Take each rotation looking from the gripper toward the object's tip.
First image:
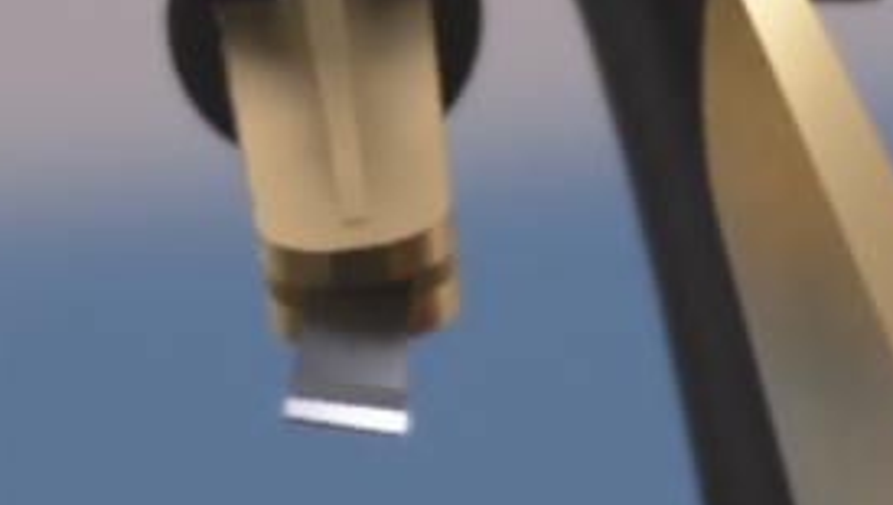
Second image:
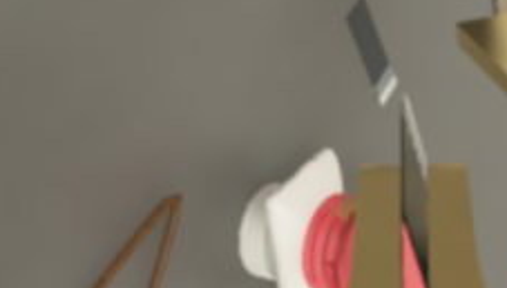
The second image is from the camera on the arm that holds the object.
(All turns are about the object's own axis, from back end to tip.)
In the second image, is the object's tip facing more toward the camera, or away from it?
Away
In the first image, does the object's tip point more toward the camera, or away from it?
Toward
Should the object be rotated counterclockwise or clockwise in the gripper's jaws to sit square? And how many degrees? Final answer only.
Clockwise, 14°
